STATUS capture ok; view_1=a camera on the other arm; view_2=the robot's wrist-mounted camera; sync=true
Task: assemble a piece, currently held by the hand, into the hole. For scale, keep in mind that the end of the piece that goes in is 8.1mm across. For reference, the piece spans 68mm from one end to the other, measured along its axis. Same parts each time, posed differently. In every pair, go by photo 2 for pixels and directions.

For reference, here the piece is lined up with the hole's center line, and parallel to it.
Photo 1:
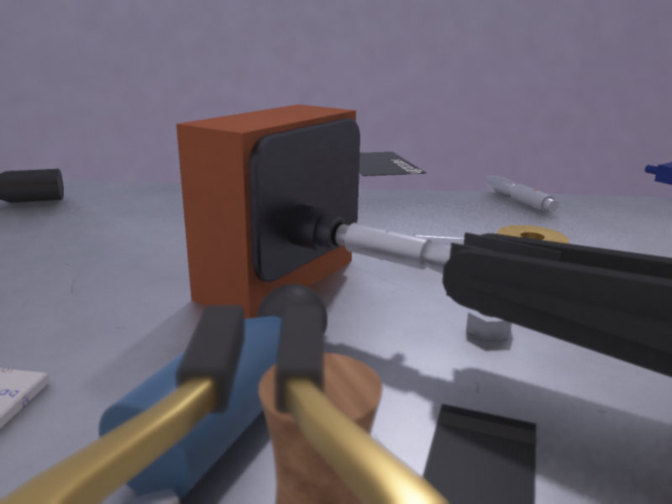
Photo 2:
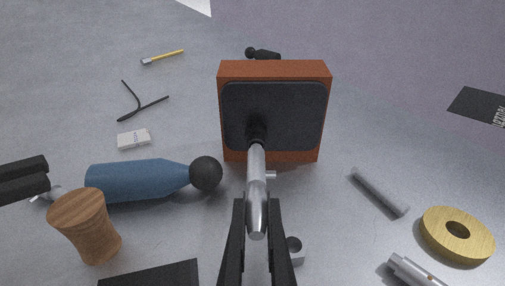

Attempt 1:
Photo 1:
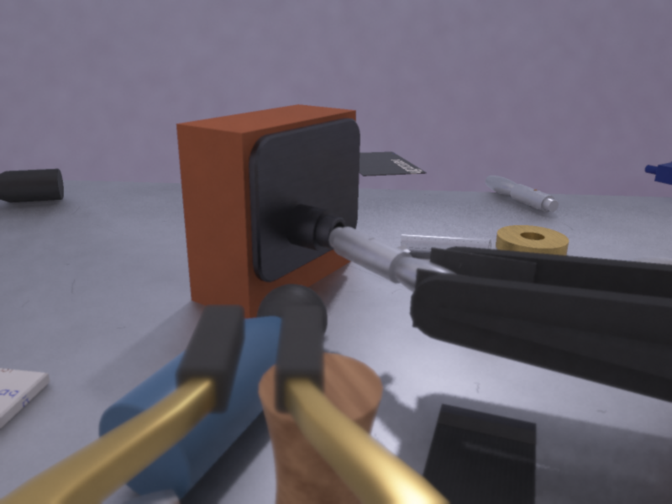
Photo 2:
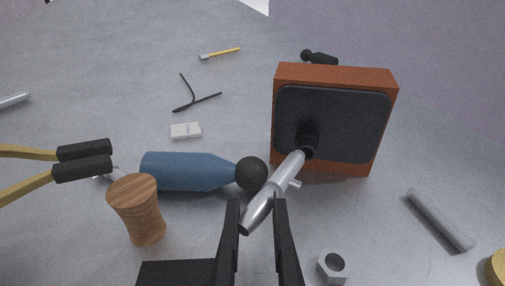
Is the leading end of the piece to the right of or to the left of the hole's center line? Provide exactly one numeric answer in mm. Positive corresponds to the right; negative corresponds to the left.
-3.9

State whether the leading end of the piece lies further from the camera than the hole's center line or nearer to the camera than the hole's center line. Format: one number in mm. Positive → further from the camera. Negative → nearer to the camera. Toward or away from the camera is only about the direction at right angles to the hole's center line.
-0.3

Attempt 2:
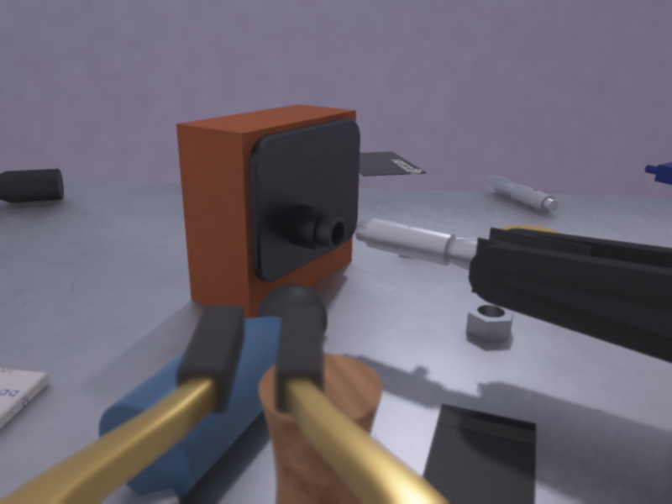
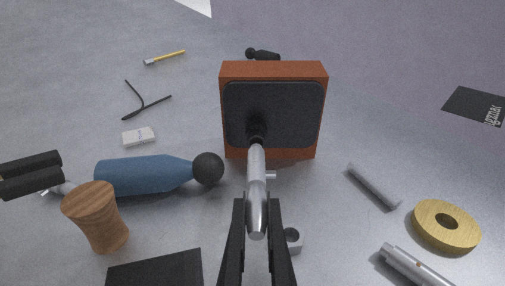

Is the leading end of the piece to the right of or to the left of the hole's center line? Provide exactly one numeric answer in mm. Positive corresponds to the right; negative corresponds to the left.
-0.1

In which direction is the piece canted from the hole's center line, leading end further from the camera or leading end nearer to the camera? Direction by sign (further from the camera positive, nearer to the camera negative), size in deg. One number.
0

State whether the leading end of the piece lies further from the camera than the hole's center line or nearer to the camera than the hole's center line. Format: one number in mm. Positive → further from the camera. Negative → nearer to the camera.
-3.7
